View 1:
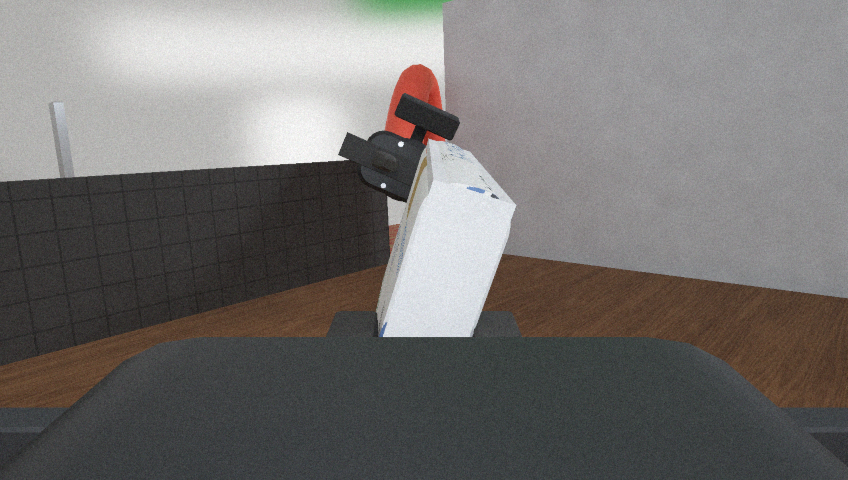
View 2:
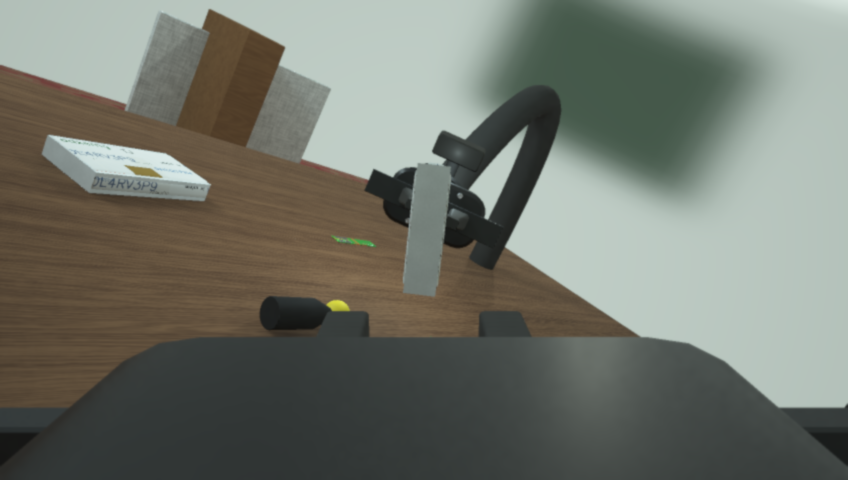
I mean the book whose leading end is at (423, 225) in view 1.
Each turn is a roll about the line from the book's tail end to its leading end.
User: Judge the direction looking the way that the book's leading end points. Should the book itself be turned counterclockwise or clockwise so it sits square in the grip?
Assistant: Counterclockwise
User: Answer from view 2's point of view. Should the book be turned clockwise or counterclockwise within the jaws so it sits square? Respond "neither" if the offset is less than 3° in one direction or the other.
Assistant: Clockwise
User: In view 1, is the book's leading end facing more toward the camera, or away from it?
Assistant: Away
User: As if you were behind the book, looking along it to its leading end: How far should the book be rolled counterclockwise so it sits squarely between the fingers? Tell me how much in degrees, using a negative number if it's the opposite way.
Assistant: +17
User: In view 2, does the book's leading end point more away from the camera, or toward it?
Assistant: Toward
